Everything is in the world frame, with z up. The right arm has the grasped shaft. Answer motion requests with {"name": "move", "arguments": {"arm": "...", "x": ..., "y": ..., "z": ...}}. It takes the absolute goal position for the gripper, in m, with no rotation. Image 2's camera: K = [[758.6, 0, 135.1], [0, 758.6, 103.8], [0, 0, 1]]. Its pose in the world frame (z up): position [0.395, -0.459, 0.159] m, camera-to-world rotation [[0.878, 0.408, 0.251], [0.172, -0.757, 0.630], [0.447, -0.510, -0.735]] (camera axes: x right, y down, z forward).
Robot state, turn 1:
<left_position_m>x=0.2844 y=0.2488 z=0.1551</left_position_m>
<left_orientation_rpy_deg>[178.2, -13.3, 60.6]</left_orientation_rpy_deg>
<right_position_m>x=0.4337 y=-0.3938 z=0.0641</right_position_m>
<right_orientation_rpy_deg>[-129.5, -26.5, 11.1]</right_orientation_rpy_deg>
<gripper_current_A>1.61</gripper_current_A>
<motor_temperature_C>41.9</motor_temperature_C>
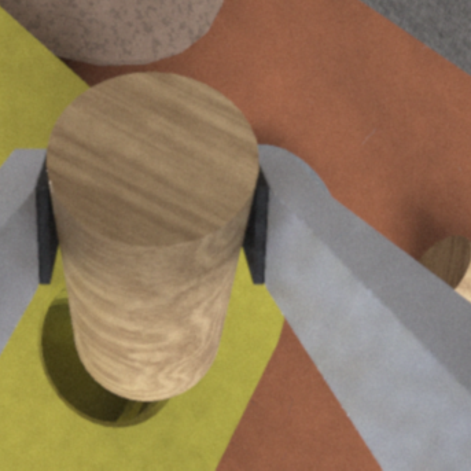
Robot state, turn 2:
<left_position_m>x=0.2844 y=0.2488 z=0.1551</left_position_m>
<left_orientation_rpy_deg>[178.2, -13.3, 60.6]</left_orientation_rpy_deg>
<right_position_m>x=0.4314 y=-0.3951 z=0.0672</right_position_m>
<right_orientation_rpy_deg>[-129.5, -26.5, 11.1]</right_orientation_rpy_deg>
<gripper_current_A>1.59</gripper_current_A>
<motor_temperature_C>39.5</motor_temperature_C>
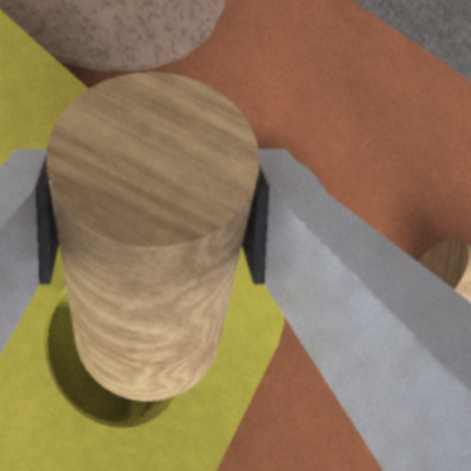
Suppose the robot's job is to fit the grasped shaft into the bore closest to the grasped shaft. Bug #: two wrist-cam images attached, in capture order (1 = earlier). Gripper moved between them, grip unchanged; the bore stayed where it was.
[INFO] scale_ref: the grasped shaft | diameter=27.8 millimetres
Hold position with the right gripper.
{"name": "move", "arguments": {"arm": "right", "x": 0.4314, "y": -0.3951, "z": 0.0672}}
